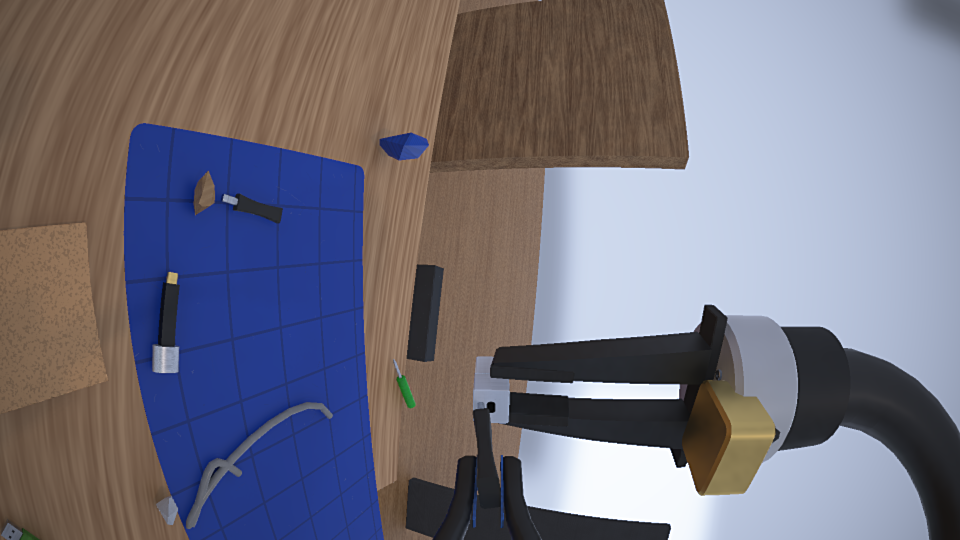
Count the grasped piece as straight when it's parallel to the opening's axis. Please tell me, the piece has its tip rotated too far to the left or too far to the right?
Too far to the left.

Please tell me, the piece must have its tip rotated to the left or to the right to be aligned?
To the right.

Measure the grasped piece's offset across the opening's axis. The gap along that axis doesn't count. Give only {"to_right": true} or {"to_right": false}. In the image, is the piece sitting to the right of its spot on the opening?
{"to_right": false}

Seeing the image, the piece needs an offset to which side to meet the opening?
The right

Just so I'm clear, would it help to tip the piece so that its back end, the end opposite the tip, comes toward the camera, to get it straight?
No

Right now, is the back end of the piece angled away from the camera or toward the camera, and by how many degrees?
Toward the camera, 7 degrees

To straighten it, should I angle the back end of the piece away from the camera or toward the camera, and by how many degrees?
Away from the camera, 7 degrees
